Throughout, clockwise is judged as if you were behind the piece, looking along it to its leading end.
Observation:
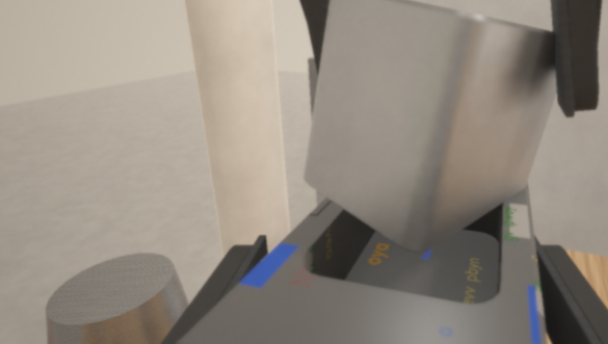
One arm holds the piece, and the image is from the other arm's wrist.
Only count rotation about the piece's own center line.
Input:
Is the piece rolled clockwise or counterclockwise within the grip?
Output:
Clockwise
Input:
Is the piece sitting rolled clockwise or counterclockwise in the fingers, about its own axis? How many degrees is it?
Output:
Clockwise, 23.3°
